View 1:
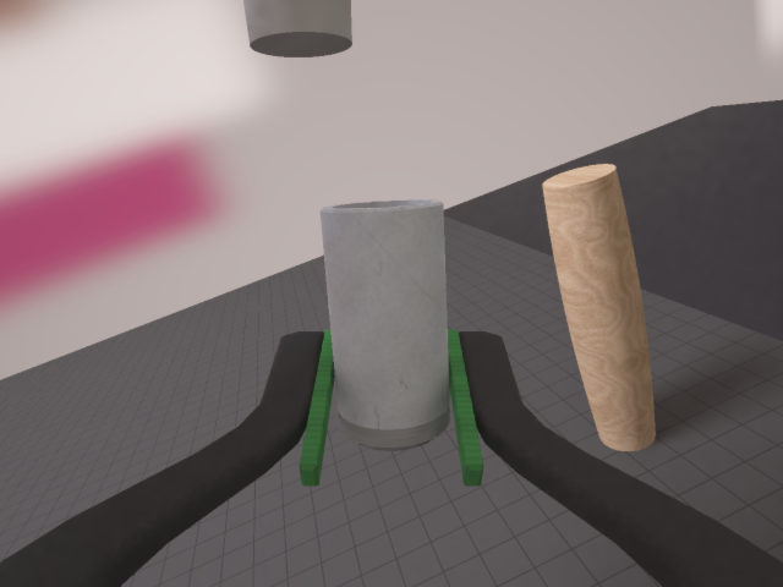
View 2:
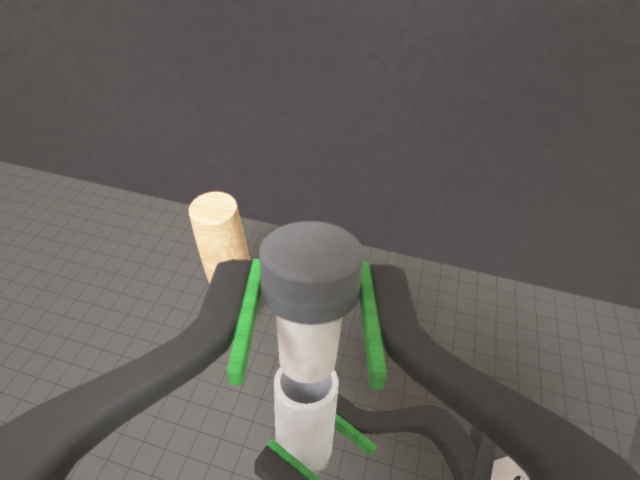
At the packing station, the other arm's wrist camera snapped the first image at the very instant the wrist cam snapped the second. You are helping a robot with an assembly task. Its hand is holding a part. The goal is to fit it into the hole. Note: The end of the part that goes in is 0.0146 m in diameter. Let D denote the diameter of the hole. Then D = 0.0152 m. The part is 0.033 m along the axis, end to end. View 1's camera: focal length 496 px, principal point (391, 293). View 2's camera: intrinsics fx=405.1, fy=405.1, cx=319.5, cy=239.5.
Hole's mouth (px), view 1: (381, 204)
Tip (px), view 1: (301, 45)
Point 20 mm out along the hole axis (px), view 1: (372, 63)
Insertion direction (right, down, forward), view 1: [0.06, 0.97, 0.24]
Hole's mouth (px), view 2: (306, 380)
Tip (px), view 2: (307, 359)
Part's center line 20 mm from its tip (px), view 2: (310, 296)
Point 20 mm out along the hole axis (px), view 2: (308, 331)
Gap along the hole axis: 21.6 mm
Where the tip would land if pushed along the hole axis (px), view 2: (305, 413)
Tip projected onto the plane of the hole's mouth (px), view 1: (317, 210)

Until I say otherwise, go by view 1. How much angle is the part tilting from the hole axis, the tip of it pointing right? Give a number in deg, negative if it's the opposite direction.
0

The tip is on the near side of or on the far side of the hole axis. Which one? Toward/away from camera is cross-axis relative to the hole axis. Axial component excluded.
Near side
